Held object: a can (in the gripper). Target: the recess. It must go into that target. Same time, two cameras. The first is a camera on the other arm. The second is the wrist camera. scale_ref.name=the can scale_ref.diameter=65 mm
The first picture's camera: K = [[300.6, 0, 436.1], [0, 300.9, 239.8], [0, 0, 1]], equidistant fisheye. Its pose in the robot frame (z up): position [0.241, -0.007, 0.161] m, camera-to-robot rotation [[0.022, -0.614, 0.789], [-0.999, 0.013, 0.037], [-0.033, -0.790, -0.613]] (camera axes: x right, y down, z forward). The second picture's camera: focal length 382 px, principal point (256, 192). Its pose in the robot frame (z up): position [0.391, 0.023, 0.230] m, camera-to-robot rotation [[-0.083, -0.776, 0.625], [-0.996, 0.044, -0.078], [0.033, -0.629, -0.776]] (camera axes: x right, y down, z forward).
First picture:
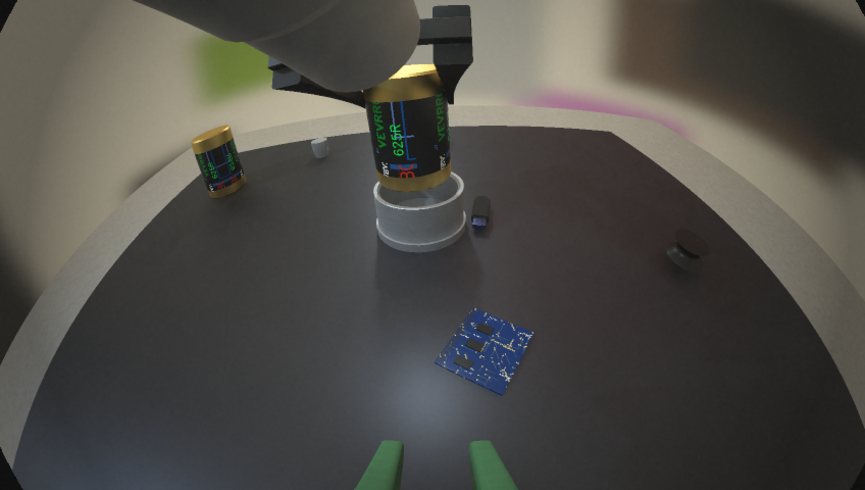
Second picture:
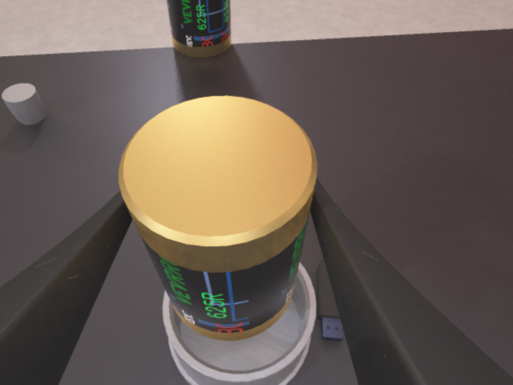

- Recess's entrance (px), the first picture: (418, 185)
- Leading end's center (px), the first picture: (414, 174)
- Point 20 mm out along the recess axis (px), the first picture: (417, 164)
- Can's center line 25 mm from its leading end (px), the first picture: (411, 148)
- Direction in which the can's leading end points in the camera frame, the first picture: [0.07, 0.77, 0.63]
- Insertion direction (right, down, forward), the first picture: [0.03, 0.79, 0.61]
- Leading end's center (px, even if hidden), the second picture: (231, 277)
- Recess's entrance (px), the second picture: (240, 298)
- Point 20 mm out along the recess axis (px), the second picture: (240, 281)
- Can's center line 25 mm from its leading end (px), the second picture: (229, 255)
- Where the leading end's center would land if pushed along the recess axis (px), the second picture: (232, 282)
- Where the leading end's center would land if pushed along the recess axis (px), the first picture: (415, 180)

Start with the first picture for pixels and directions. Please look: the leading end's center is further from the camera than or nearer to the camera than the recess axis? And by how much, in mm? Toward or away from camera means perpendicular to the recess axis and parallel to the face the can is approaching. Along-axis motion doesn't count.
9.5 mm further

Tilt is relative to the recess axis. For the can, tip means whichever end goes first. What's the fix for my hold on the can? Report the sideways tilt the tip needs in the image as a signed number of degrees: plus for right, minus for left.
-2°

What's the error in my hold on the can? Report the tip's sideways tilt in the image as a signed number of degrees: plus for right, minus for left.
2°

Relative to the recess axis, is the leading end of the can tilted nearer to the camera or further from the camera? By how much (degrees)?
1° further

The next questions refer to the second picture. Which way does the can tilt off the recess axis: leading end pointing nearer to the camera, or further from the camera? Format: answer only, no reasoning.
Further

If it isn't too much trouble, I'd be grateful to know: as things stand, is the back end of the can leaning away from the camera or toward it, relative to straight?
Toward

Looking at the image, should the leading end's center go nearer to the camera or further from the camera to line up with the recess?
Nearer

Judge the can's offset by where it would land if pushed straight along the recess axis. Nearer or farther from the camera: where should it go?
nearer
